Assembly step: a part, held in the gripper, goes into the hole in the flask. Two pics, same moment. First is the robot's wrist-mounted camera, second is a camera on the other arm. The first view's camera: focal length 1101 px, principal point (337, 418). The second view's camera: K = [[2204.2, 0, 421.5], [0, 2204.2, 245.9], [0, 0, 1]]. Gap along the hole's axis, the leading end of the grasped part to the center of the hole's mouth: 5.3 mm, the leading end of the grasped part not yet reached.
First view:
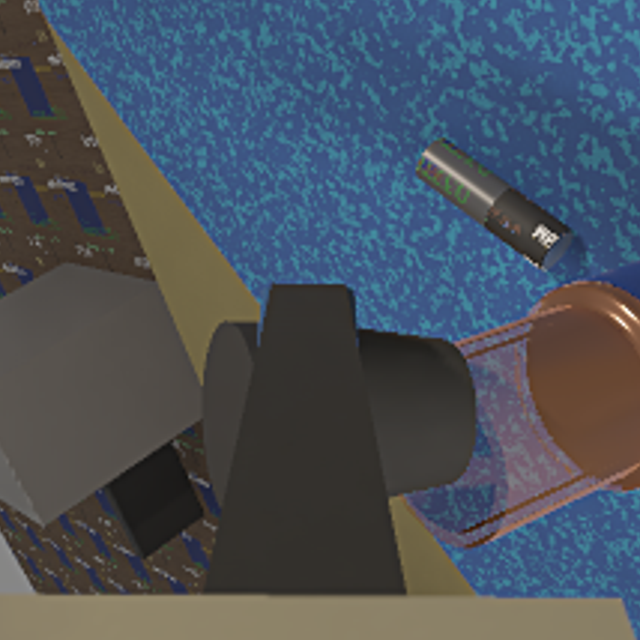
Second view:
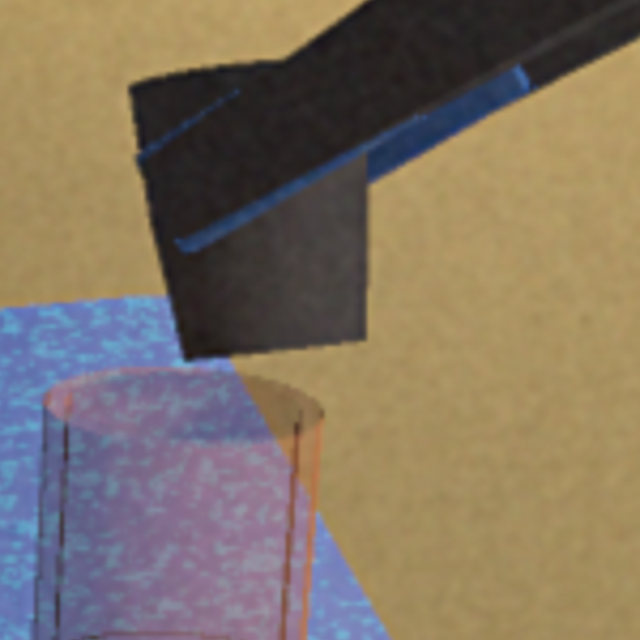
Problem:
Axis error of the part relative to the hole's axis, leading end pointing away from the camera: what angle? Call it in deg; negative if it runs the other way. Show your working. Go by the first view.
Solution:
If it were straight, the part would be seen about 54° from end-on
It's seen about 62° from end-on
Its rear end leans 62 - 54 = 8° further from the camera, so its leading end points nearer to the camera
So: -8

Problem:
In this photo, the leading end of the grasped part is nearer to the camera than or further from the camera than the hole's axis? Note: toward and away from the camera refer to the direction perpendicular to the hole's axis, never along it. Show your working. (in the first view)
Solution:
The first view: leading end at (441, 411), hole at (437, 454)
The second view: leading end at (275, 351), hole at (184, 404)
Let g be the gap along the axis, d the offset away from the first view's camera, and s the offset downward in the first view
s ≈ -6.8 mm
In the first view it looks -3.5 mm out along the axis: 0.82 g + 0.58 d + 0.01 s = -3.5
In the second view it looks 11.8 mm across the axis (right is positive): -0.98 d + 0.2 s = 11.8
Solving: g = 5.3 mm, d = -13.4 mm
So: nearer

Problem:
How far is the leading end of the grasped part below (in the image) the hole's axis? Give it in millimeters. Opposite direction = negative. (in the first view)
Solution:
-6.8

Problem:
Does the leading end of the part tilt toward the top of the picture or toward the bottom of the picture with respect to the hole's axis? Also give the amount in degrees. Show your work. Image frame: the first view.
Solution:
Leading end at (441, 411)
30 mm back along its center line: (276, 419)
If it were straight, that would be at (297, 467)
The difference has a component of 53.5 px toward the top of the picture
At about 6.26 px/mm, that's 53.5 / 6.26 = 8.5 mm
Its rear end leans asin(8.5 / 30) = 16° that way, so its leading end points toward the bottom of the picture
So: 16 degrees down
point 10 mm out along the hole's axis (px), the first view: (395, 471)
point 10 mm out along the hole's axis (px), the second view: (189, 330)
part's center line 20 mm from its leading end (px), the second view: (259, 206)
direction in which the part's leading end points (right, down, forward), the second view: [0.11, 0.99, -0.03]
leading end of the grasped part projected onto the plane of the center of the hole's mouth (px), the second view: (272, 389)
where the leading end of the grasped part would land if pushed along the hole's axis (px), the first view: (464, 402)

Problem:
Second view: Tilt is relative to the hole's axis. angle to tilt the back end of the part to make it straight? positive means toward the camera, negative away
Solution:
+15°
